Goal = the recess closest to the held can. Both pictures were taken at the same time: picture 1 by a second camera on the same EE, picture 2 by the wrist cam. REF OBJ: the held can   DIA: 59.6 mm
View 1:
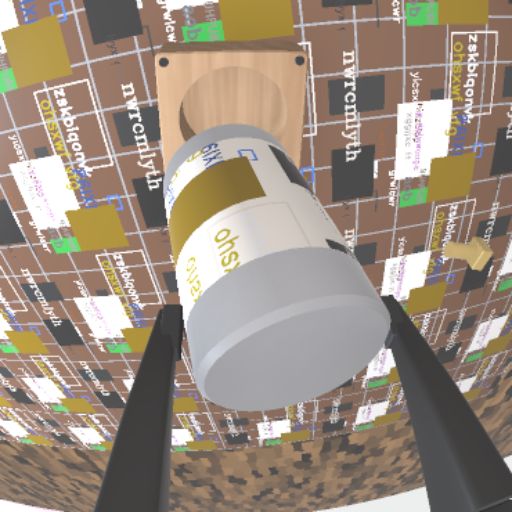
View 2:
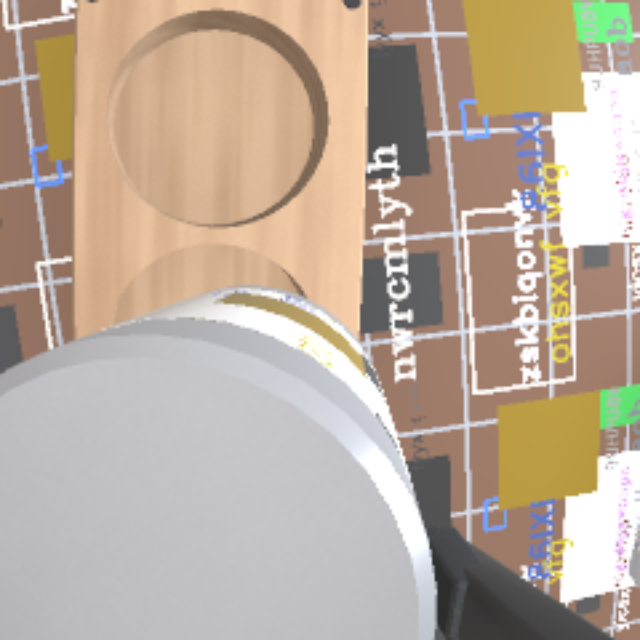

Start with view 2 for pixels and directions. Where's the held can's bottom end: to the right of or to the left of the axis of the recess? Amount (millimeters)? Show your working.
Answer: Leading end at [250, 418], recess at [213, 352]
Gap along the axis ≈ 74.6 mm
Pushed straight in, it lands at [232, 352]
Its miss has a component of 18.9 px to the right
Scale that way ≈ 3.16 px/mm
Offset = 18.9 / 3.16 = 6.0 mm
So: right, 6.0 mm
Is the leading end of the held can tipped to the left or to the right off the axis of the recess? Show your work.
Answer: Leading end at [250, 418]
50 mm back along its center line: [216, 486]
If it were straight, that would be at [273, 505]
The difference has a component of 56.8 px to the left
At about 6.18 px/mm, that's 56.8 / 6.18 = 9.2 mm
Its rear end leans asin(9.2 / 50) = 11° that way, so its leading end points to the right
So: right
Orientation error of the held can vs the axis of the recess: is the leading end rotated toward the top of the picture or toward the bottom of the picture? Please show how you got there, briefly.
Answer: Leading end at [250, 418]
50 mm back along its center line: [216, 486]
If it were straight, that would be at [273, 505]
The difference has a component of 17.9 px toward the top of the picture
At about 5.72 px/mm, that's 17.9 / 5.72 = 3.1 mm
Its rear end leans asin(3.1 / 50) = 4° that way, so its leading end points toward the bottom of the picture
So: down
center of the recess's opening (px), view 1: [234, 119]
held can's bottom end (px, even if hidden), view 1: [227, 180]
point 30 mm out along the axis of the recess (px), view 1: [236, 139]
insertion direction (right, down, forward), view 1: [-0.02, -0.51, 0.86]
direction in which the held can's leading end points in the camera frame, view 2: [0.15, -0.17, 0.97]
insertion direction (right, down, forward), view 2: [-0.04, -0.23, 0.97]
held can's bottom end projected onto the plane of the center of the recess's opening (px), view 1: [224, 120]
